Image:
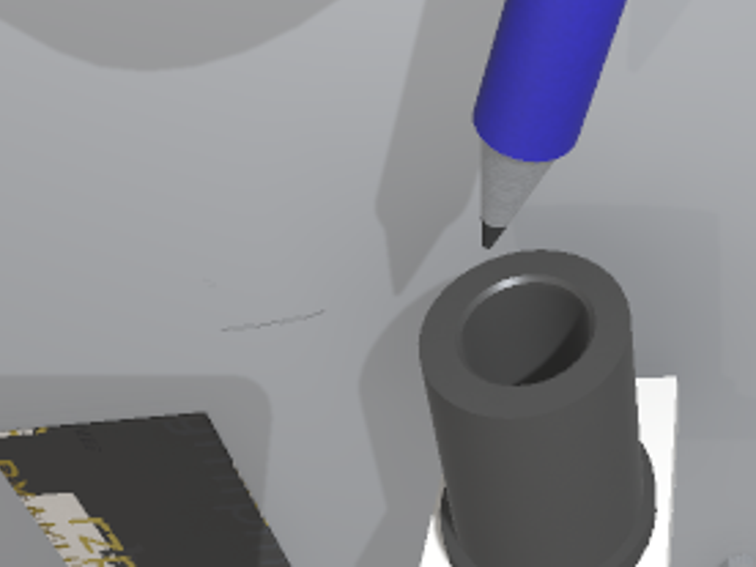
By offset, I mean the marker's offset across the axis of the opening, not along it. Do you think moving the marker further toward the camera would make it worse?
Yes
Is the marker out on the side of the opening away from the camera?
No
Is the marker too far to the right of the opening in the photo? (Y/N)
N
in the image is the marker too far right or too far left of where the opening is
too far left
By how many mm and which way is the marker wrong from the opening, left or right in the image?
3.5 mm left
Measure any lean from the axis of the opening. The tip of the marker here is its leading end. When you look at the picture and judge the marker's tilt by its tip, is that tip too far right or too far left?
The tip is too far left.
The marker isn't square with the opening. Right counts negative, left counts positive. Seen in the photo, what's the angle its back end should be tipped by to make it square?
18°
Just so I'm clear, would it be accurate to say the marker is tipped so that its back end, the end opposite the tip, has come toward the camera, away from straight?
Yes
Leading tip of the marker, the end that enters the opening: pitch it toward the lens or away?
Toward the lens
